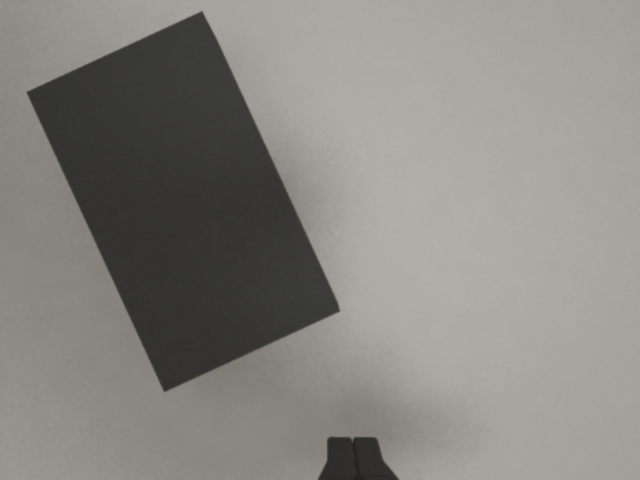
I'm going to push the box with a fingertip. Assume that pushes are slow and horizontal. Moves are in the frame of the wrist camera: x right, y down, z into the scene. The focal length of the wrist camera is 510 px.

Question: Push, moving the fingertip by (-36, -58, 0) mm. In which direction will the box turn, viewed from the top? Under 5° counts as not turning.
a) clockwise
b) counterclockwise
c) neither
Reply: c
